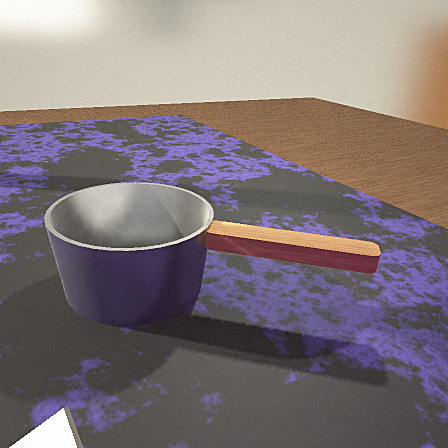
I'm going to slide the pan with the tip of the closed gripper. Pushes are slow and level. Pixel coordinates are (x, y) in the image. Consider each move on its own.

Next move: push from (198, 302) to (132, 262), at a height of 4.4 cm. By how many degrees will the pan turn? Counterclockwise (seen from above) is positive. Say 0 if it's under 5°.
-34

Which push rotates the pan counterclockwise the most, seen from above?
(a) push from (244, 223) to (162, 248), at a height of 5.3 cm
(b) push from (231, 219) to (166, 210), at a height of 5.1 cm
(b)
